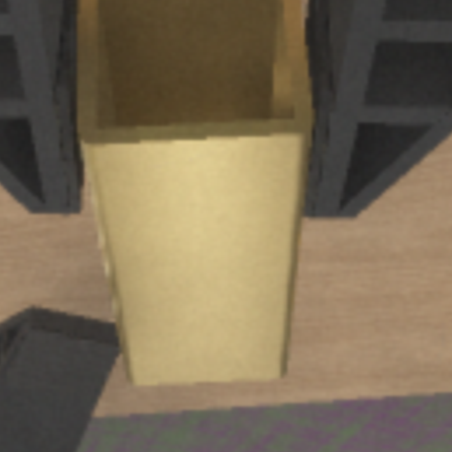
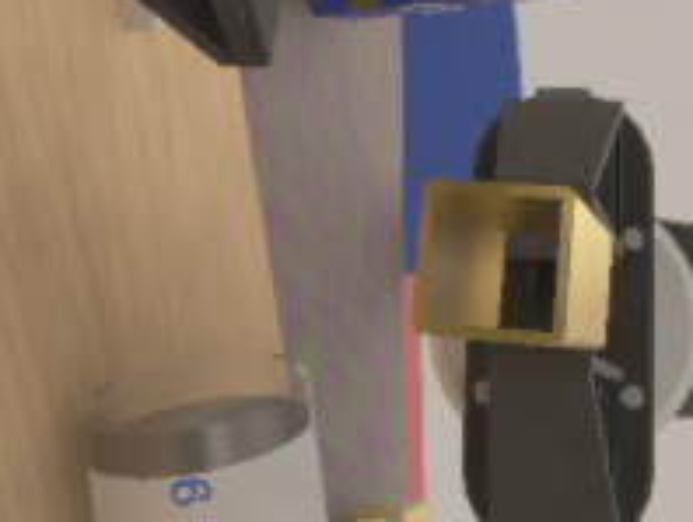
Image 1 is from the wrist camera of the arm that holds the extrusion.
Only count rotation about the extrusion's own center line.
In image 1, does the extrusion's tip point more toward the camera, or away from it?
Away
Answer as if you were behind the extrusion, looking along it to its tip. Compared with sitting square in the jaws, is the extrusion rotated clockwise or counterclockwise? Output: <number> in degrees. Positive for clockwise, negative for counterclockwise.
-3.4
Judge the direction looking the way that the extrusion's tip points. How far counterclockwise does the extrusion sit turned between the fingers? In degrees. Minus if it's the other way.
3.4
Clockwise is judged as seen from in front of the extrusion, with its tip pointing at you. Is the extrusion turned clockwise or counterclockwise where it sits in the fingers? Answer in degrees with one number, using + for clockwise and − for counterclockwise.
3.4
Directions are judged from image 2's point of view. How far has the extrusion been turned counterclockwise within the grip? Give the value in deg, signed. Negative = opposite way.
-3.4
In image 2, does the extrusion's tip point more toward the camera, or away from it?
Toward
